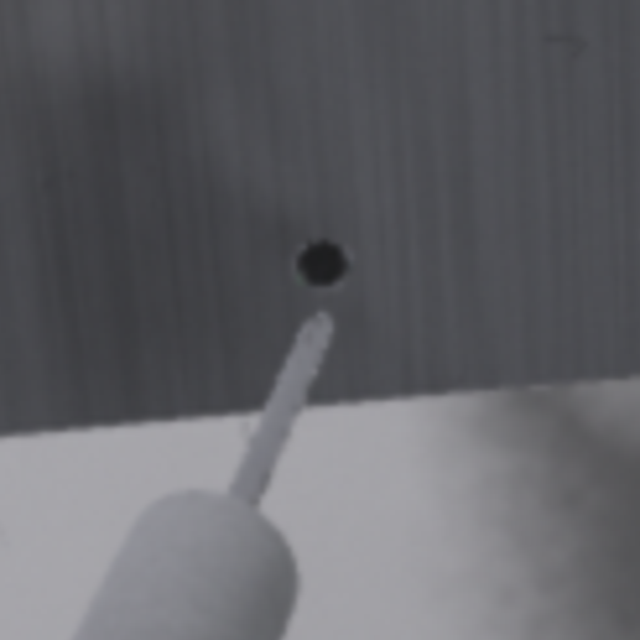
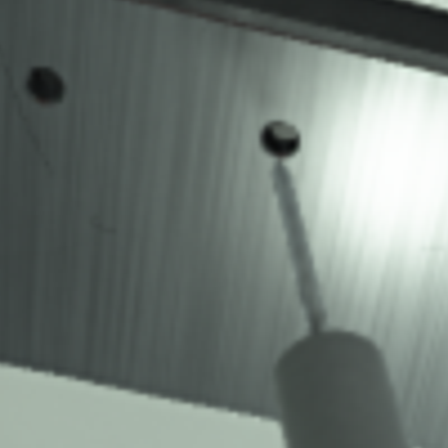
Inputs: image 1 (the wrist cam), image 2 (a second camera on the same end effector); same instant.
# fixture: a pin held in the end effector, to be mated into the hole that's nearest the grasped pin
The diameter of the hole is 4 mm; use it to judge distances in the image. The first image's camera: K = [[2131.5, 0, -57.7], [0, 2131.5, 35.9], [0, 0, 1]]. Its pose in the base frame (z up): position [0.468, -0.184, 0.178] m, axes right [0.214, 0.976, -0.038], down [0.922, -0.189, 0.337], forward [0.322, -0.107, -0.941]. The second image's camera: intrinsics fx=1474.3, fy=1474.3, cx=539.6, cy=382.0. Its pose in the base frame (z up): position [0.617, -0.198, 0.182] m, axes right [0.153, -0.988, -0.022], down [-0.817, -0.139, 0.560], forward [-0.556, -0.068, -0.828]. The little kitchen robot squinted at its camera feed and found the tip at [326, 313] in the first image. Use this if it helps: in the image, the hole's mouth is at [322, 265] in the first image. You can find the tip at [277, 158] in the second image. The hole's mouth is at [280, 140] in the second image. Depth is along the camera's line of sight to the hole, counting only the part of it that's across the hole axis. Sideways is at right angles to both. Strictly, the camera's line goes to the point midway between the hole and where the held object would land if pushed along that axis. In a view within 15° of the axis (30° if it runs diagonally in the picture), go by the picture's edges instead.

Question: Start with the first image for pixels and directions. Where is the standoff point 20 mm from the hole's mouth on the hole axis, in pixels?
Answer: [361, 395]

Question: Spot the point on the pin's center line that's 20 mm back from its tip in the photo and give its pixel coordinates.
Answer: [270, 438]

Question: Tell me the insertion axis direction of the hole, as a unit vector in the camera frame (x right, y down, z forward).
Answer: [0.04, -0.34, 0.94]

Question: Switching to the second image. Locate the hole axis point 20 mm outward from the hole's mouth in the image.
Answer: [247, 223]

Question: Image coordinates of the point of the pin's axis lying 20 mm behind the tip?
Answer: [303, 266]

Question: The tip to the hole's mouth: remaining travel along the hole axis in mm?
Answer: 6.2 mm

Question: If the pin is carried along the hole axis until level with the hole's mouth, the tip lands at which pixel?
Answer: [286, 134]

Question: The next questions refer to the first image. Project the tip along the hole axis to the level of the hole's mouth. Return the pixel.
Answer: [315, 276]

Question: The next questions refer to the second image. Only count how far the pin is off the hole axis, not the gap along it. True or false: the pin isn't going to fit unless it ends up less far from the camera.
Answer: False

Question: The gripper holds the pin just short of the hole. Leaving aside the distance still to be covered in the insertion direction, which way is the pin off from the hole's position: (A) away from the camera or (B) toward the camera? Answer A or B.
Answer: B

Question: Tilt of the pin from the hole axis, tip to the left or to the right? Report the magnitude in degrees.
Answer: left, 18°

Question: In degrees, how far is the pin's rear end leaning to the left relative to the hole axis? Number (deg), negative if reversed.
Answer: -18

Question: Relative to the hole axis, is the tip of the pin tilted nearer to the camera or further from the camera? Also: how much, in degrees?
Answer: 0°
